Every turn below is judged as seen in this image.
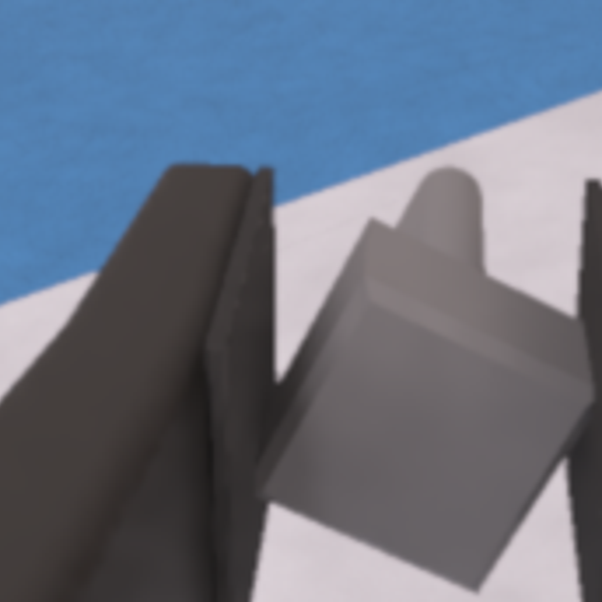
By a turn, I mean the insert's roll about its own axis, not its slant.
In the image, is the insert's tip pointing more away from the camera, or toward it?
away
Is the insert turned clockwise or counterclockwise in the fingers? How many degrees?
26° clockwise
